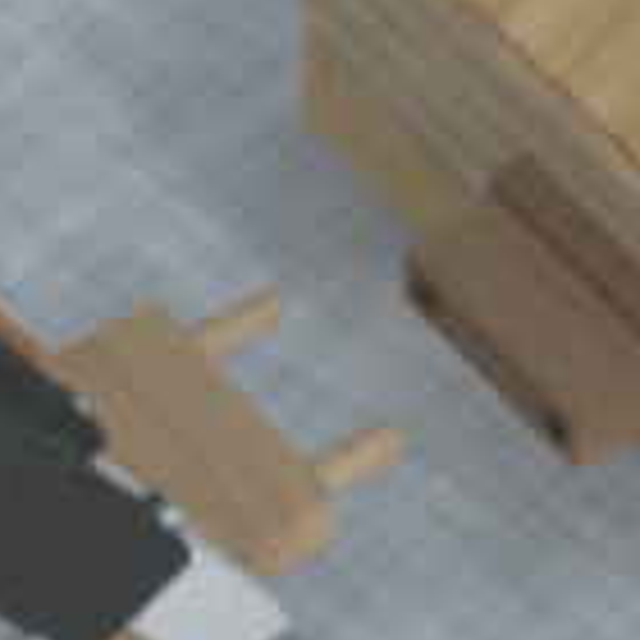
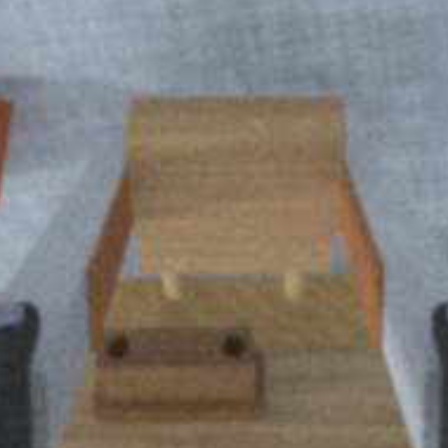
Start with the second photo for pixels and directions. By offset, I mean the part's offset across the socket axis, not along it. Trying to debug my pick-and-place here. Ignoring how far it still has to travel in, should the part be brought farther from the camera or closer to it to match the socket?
Closer
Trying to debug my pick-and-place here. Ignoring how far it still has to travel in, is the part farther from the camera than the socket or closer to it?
Farther
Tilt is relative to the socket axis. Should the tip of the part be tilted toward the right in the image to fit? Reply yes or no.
yes
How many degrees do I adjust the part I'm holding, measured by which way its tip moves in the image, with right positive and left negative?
2°
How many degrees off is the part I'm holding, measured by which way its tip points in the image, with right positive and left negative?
-2°
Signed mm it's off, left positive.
-12 mm
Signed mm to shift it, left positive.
12 mm
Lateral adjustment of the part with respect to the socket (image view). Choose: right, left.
Left
